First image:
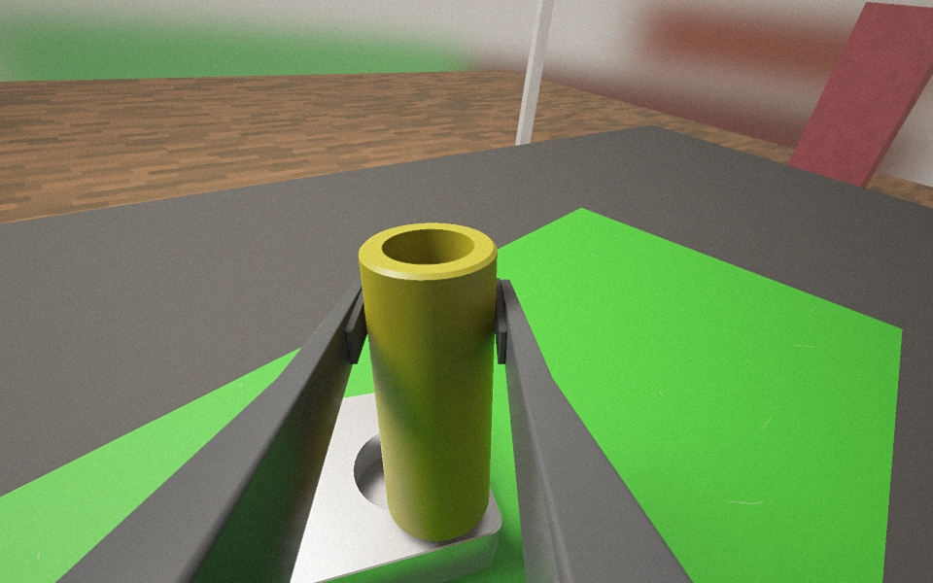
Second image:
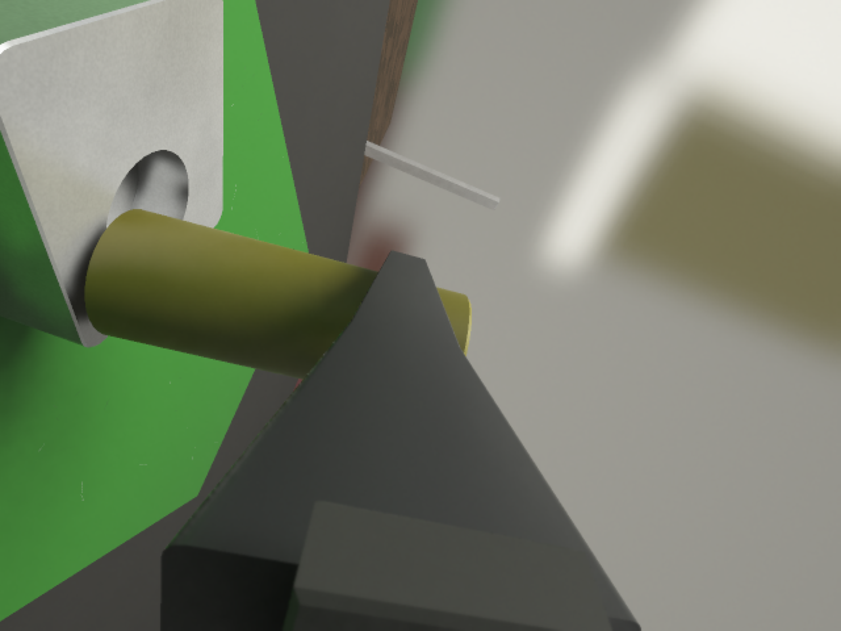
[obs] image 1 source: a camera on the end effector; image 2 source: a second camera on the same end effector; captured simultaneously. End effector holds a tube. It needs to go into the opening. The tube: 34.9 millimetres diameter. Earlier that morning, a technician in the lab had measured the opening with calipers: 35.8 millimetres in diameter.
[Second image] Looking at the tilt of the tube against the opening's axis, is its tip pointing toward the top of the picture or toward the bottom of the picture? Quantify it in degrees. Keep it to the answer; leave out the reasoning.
7.5 degrees down
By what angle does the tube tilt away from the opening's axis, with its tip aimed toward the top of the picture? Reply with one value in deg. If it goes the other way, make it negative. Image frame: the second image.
-7.5
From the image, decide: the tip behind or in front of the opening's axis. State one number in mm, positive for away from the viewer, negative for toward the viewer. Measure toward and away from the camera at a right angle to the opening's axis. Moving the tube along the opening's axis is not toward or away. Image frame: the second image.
-3.5
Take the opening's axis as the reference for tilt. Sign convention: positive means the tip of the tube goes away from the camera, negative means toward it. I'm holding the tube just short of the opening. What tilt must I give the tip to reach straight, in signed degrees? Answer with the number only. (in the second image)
1.6
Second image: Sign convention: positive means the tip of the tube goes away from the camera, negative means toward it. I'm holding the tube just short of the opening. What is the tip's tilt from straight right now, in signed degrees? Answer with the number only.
-1.6
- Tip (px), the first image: (438, 493)
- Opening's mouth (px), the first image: (403, 465)
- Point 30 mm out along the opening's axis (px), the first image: (405, 409)
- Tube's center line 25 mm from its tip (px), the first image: (436, 440)
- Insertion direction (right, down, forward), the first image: [-0.10, 0.83, 0.55]
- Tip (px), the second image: (128, 272)
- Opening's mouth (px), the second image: (152, 213)
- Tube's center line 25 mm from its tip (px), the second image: (222, 295)
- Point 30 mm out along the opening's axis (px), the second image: (254, 253)
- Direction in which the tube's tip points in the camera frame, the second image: [-0.96, -0.24, -0.13]
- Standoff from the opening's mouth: 2.5 mm
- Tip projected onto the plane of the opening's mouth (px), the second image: (119, 269)
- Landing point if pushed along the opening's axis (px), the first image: (438, 497)
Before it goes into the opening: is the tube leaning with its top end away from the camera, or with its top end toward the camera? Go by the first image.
away
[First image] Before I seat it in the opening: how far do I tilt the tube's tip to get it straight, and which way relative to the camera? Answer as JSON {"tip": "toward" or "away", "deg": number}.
{"tip": "away", "deg": 5.4}
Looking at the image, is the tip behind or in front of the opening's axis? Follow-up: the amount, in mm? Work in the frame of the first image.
12.3 mm in front
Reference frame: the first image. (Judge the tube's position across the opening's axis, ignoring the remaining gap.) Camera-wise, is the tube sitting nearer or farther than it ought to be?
nearer
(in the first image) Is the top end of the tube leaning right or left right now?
Left
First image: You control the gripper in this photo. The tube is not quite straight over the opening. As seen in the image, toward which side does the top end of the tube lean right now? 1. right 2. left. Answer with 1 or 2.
2
